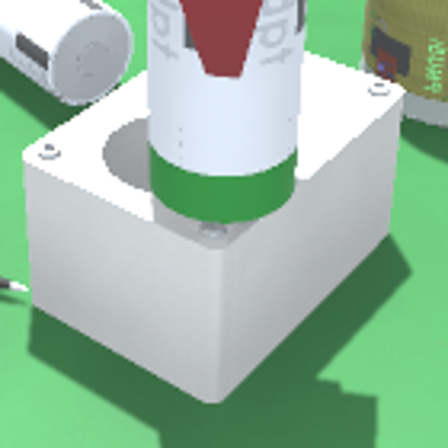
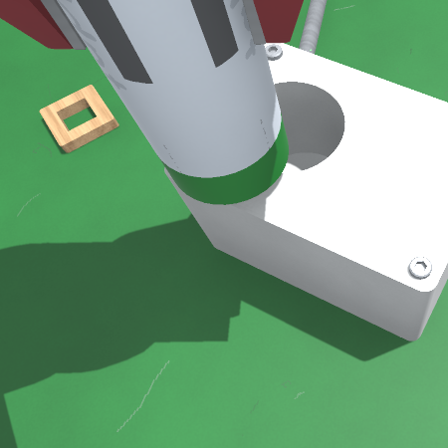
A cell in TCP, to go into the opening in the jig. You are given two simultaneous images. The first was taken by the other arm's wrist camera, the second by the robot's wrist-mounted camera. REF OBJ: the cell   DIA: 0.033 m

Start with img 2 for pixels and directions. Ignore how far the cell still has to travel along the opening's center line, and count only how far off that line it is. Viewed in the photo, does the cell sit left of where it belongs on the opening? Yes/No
Yes
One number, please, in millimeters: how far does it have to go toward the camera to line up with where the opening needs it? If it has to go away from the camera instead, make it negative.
-8.1 mm
